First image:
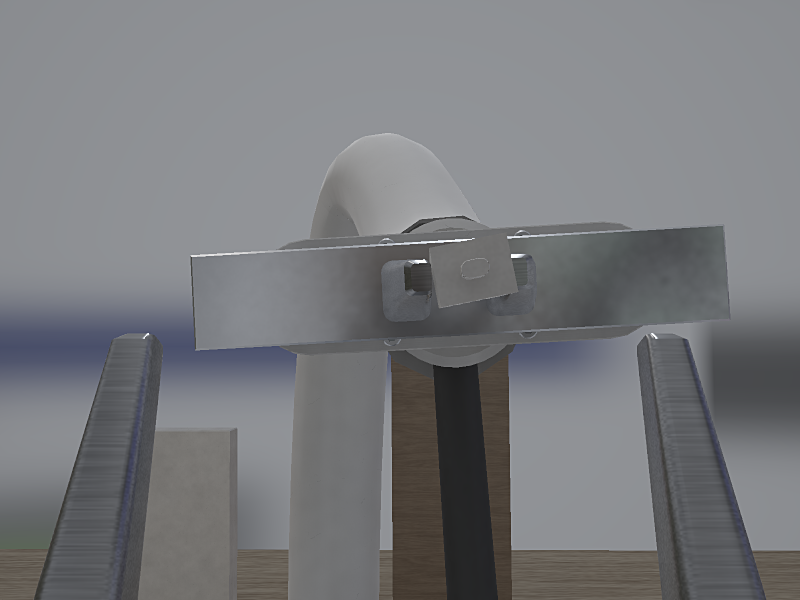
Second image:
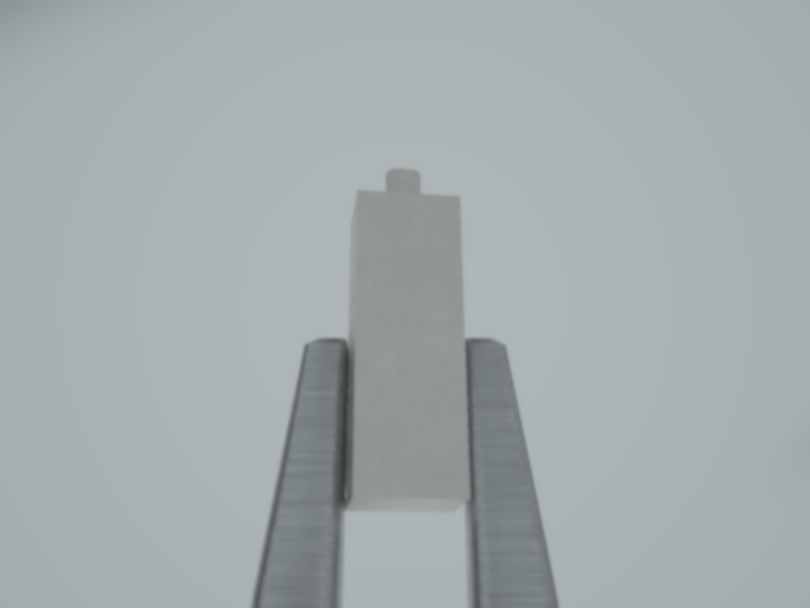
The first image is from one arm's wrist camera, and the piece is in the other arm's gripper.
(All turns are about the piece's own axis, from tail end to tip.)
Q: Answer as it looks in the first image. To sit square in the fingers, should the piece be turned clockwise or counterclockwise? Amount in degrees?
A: 8° clockwise
